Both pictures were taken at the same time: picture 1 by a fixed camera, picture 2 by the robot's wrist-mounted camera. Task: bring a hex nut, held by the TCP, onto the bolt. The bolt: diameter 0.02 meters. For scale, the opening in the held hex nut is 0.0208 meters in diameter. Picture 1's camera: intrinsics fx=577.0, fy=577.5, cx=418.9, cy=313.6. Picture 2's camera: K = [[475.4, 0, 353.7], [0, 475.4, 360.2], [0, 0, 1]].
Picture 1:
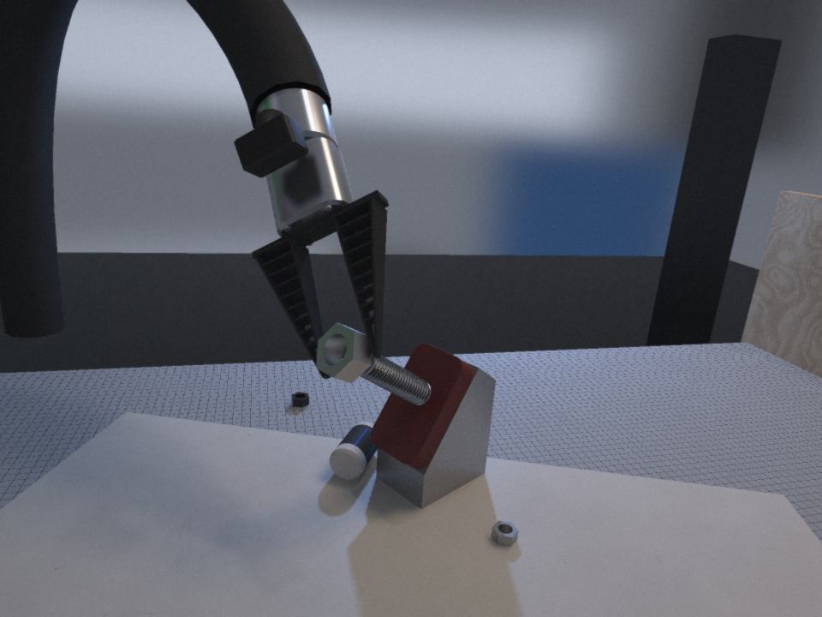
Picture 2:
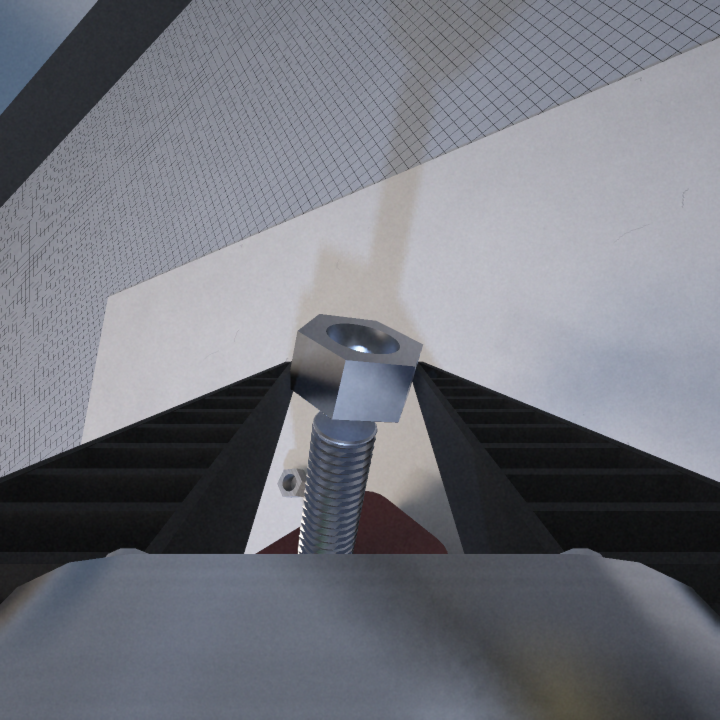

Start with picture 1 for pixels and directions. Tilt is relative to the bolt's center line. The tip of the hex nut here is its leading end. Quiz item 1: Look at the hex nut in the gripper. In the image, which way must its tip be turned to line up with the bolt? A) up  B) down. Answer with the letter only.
B
